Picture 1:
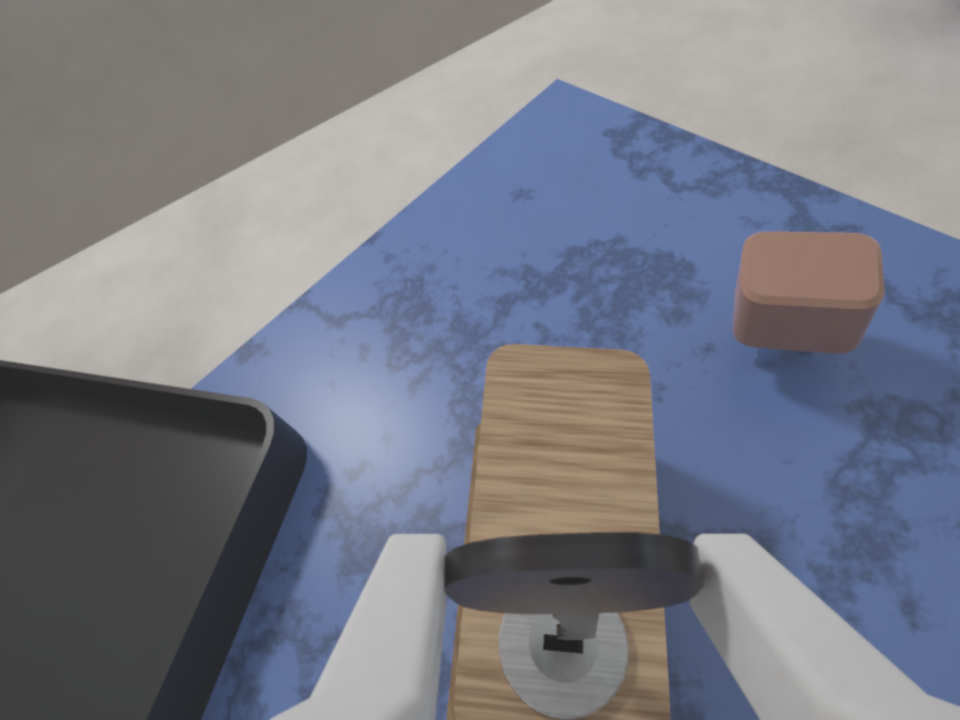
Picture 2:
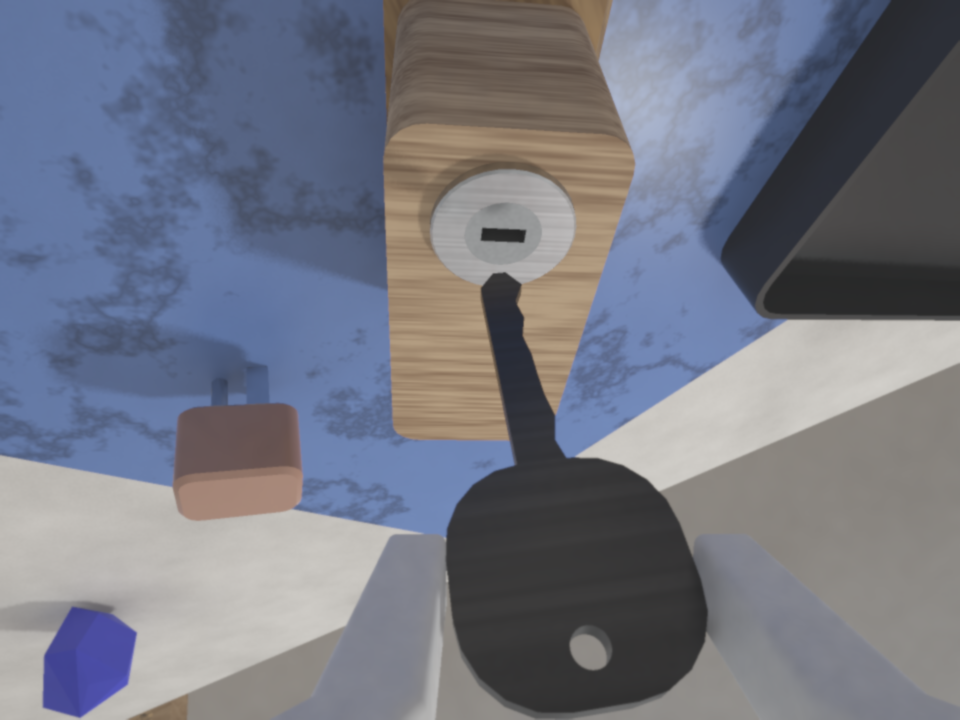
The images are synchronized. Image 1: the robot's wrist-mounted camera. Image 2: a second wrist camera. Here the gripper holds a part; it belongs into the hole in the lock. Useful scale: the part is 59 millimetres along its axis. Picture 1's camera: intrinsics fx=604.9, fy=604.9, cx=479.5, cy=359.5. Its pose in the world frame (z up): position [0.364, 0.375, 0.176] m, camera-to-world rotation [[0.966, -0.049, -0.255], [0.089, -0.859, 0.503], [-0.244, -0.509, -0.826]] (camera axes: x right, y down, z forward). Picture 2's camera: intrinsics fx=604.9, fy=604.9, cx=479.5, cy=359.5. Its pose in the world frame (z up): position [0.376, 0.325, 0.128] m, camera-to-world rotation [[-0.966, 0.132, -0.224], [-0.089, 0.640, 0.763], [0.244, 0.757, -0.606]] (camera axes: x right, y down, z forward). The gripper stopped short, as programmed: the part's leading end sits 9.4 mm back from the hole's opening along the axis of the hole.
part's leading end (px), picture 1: (574, 633)
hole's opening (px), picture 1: (563, 643)
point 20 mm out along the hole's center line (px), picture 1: (572, 630)
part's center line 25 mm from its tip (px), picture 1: (572, 610)
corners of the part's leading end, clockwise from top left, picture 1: (568, 626), (579, 626), (581, 640), (569, 640)
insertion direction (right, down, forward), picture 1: [0.05, 0.51, 0.86]
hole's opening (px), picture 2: (503, 235)
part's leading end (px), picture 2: (498, 277)
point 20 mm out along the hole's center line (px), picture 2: (513, 324)
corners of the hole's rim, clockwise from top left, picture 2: (481, 227), (526, 229), (524, 242), (480, 240)
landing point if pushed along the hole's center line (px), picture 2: (495, 239)
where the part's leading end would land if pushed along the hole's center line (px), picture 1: (570, 639)
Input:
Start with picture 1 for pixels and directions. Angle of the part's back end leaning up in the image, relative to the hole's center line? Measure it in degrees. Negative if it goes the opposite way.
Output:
0
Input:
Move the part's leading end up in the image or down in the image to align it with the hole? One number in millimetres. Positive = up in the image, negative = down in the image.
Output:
-0.7
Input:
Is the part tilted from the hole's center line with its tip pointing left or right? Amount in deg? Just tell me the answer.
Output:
6 degrees right
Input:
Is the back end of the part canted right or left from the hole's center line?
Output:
left
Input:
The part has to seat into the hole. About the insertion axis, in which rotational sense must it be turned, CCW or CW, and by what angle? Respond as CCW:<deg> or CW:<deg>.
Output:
CW:5
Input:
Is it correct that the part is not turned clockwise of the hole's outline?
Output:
Yes
